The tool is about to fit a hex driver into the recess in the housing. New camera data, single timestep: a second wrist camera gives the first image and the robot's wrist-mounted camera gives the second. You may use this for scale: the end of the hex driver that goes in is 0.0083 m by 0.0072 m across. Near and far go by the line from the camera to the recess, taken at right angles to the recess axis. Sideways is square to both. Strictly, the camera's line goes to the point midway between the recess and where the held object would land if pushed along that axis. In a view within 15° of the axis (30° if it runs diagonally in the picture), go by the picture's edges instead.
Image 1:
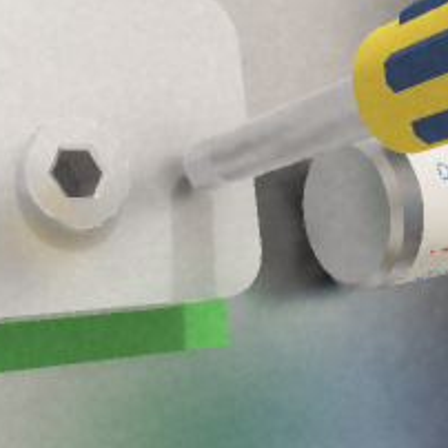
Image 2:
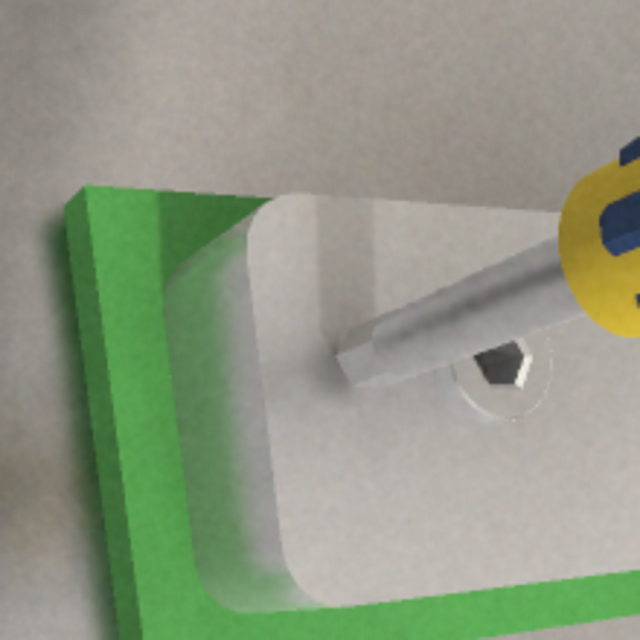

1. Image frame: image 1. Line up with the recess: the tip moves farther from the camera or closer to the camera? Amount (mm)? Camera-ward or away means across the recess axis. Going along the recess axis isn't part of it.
closer, 20.9 mm
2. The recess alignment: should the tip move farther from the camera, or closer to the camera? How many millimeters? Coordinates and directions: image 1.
closer, 20.9 mm
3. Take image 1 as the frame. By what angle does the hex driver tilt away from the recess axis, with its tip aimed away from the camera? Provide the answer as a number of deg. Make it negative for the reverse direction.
0.2
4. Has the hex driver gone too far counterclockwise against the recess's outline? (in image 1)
No
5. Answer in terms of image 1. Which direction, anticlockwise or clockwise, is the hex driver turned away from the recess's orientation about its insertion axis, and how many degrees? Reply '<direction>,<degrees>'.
clockwise,5.9
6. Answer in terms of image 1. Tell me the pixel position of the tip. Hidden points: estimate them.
(202, 168)
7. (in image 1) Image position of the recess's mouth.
(79, 172)
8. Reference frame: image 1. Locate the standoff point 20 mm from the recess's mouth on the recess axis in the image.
(133, 145)
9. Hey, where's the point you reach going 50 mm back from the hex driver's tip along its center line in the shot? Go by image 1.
(391, 94)
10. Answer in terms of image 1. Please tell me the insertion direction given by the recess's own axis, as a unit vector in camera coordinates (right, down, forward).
[-0.56, 0.01, 0.83]
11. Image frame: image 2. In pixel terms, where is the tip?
(362, 359)
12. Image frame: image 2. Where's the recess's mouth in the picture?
(502, 355)
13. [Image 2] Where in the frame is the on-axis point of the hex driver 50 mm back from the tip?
(610, 259)
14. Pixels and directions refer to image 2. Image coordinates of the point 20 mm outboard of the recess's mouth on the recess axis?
(593, 325)
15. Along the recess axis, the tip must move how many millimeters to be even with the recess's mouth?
0.2 mm
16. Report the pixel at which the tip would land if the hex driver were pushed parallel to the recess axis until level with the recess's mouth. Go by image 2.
(362, 360)
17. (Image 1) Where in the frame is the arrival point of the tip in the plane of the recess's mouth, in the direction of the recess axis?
(201, 168)
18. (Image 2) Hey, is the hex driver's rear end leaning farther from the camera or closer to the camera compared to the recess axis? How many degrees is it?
farther, 0.1 degrees
